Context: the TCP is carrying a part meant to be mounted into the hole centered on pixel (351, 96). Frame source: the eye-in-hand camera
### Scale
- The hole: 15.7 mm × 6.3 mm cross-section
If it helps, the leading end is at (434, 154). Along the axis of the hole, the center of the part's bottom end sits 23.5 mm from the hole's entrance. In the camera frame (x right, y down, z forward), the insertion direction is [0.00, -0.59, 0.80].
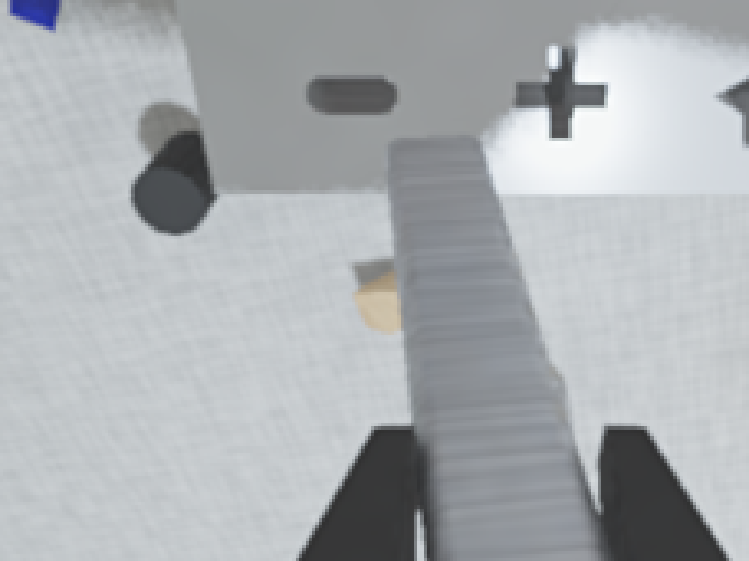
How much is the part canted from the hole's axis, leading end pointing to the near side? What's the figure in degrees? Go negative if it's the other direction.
1

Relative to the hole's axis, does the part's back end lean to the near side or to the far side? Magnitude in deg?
Far side, 1°

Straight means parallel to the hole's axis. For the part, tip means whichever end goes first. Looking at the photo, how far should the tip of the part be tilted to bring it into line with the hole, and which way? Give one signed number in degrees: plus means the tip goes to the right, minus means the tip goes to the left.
9°

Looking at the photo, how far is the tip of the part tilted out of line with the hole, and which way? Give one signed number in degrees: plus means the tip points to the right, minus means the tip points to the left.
-9°

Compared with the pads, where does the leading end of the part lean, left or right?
Left
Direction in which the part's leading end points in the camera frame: [-0.14, -0.64, 0.76]
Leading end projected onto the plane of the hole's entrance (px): (441, 103)
